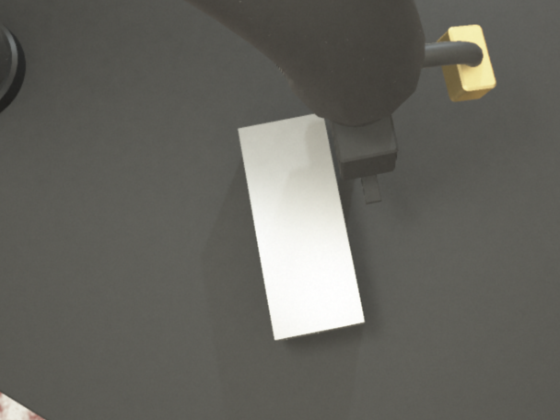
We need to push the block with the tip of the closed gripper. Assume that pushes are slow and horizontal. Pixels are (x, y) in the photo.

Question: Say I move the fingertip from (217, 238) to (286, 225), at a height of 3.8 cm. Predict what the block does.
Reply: It slides along with almost no turn.
